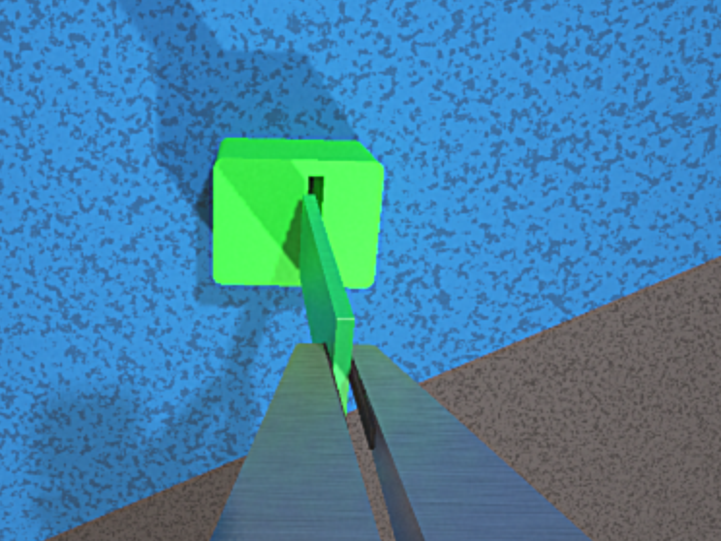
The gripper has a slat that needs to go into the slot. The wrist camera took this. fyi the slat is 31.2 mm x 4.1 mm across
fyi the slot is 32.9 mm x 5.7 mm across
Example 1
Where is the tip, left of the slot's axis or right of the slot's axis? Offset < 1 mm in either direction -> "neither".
left
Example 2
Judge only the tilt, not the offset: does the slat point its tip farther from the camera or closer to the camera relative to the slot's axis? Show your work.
If it were straight, the slat would be seen about 22° from end-on
It's seen about 27° from end-on
Its rear end leans 27 - 22 = 5° farther from the camera, so its tip points closer to the camera
=> closer
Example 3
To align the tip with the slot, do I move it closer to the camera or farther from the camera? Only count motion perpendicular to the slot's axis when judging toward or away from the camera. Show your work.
Tip at (306, 234), slot at (314, 219)
Gap along the axis ≈ 2.5 mm
Pushed straight in, it lands at (305, 232)
Its miss has a component of 9.8 px farther from the camera
Scale that way ≈ 2.61 px/mm
Offset = 9.8 / 2.61 = 3.8 mm
=> closer
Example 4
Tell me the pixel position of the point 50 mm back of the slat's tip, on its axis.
(326, 316)
